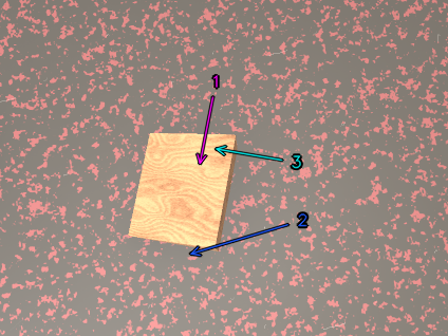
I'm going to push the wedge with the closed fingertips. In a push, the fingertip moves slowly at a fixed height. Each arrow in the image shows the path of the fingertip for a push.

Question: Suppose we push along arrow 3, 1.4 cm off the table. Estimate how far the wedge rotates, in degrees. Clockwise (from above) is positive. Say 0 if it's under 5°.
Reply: -22
